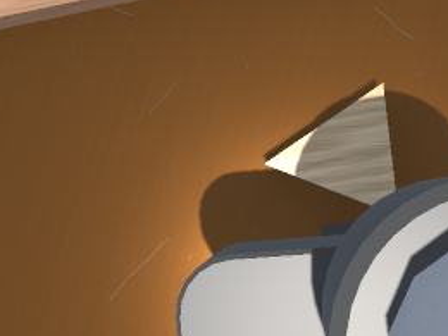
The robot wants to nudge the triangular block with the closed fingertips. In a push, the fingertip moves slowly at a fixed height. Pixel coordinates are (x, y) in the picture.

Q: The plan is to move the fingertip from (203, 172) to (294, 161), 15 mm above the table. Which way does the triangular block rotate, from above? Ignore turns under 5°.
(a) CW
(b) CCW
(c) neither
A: c
